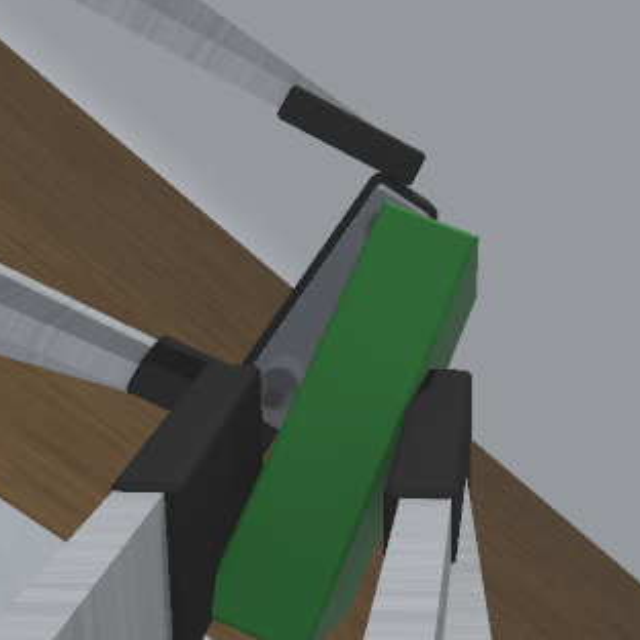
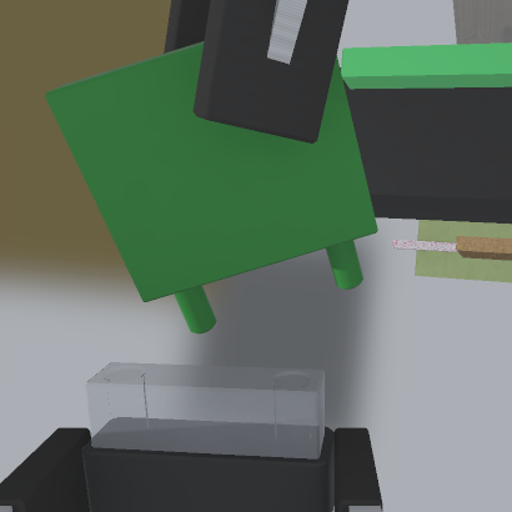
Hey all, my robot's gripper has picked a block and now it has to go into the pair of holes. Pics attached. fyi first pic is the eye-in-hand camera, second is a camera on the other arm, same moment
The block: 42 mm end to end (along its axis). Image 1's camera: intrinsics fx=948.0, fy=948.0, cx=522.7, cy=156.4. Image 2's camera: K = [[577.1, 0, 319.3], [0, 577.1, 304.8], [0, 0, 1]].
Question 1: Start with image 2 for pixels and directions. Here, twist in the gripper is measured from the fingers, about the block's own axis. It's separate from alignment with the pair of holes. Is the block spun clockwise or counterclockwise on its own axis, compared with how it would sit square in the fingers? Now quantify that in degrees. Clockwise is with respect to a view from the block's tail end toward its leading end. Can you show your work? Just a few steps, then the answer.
Across its leading end, its midline runs from [191, 331] to [363, 280]
Square in the fingers, that would run from [194, 345] to [353, 269]
So it's rolled about 20° clockwise
=> clockwise, 20 deg
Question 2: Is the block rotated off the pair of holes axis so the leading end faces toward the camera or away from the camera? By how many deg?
away, 11 deg
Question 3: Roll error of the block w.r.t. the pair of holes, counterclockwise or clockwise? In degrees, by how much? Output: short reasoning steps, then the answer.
Across its leading end, its midline runs from [191, 331] to [363, 280]
Matched to the pair of holes, that would run from [194, 322] to [365, 288]
So it's rolled about 12° counterclockwise
=> counterclockwise, 12 deg
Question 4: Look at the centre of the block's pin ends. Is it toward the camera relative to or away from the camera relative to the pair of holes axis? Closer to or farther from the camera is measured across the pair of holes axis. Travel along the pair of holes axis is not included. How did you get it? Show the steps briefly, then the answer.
Leading end at [277, 306], pair of holes at [206, 375]
Gap along the axis ≈ 7.1 mm
Pushed straight in, it lands at [278, 344]
Its miss has a component of 26.8 px away from the camera
Scale that way ≈ 2.22 px/mm
Offset = 26.8 / 2.22 = 12.1 mm
=> away
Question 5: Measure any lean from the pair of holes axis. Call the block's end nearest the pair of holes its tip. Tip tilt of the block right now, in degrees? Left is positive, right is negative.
-16°
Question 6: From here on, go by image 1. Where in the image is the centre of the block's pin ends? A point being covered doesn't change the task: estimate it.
[386, 433]
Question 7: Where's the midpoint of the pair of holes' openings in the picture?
[332, 309]
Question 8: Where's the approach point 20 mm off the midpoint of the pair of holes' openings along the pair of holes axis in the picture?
[321, 338]
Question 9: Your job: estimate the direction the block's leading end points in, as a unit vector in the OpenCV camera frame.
[-0.05, 0.32, 0.95]
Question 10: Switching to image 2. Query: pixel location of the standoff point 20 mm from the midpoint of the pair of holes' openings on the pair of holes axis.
[198, 245]
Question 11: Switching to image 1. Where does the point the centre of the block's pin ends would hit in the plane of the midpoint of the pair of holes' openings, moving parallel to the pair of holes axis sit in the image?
[386, 418]
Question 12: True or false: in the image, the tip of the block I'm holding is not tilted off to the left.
True
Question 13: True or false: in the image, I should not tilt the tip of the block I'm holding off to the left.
False
